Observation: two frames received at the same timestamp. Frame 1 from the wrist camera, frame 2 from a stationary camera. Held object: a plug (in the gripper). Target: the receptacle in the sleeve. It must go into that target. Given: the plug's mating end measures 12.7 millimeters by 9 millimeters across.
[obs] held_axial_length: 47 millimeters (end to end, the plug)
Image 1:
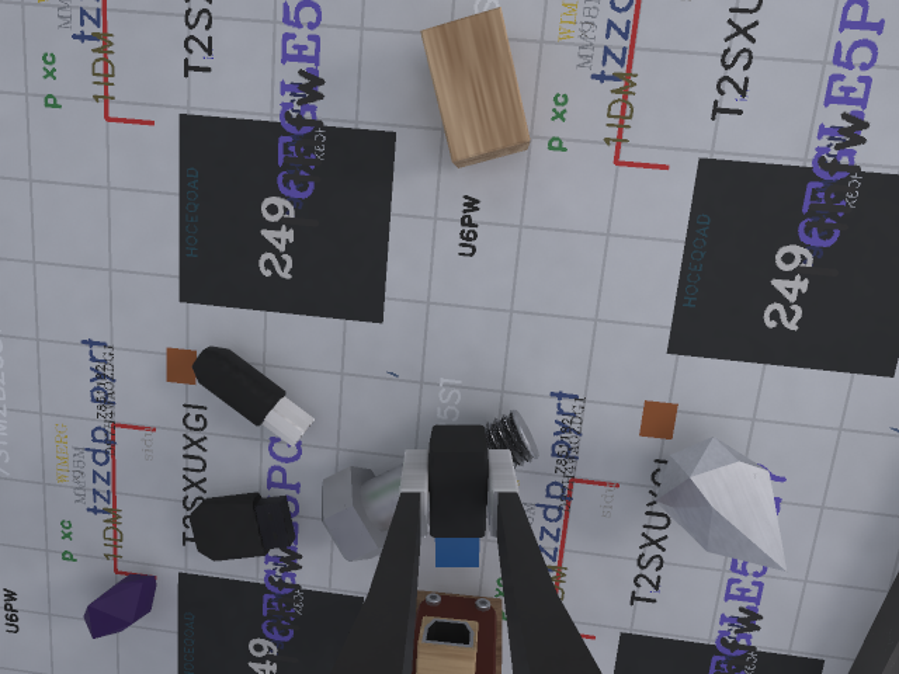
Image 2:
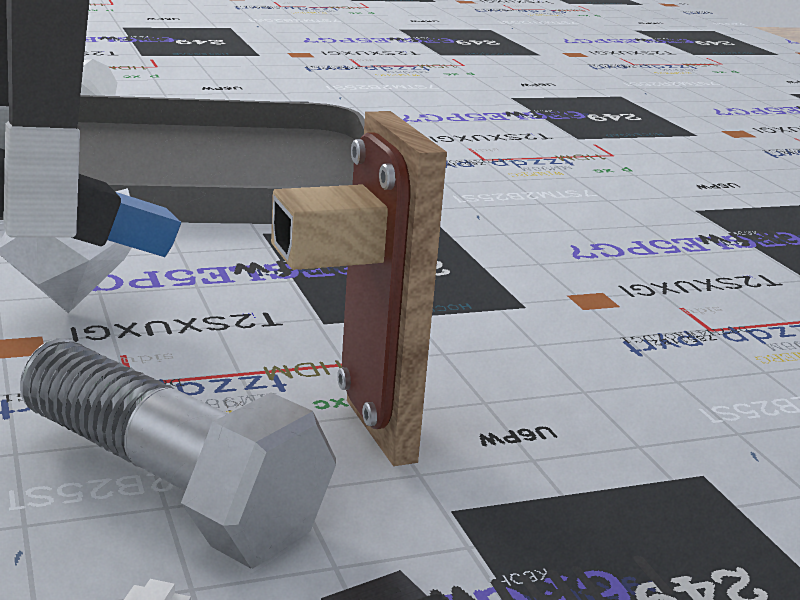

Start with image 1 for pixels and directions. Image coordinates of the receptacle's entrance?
(448, 632)
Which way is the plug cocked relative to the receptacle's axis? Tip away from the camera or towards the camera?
Away
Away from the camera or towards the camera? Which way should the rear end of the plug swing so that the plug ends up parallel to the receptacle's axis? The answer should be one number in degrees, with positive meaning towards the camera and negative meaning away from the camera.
-22
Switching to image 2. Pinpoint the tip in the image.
(167, 233)
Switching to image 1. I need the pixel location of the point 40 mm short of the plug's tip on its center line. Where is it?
(458, 457)
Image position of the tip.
(456, 555)
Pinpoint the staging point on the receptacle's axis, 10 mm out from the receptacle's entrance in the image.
(450, 603)
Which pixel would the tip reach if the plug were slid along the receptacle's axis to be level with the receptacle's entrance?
(451, 633)
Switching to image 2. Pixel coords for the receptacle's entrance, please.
(282, 229)
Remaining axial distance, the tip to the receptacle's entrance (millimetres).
27 mm
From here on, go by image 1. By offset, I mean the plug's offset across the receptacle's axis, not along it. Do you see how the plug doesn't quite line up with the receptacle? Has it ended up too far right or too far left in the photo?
It's ended up too far right.
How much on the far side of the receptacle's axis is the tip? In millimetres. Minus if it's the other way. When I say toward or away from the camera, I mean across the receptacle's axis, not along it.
0
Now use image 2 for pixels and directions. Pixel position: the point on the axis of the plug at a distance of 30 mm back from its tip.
(37, 193)
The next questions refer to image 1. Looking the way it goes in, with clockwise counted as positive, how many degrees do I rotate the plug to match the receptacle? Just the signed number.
+6
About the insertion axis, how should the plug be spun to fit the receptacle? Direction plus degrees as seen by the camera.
CW 6°
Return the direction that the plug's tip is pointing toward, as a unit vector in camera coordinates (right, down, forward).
[0.00, 0.84, 0.55]
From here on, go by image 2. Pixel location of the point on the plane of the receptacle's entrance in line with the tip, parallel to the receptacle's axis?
(281, 226)
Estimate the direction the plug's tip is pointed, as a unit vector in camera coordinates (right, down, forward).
[0.83, 0.26, 0.50]
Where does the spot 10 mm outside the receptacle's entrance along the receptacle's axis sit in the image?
(240, 231)
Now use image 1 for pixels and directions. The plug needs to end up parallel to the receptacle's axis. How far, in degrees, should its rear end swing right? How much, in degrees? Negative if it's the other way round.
2
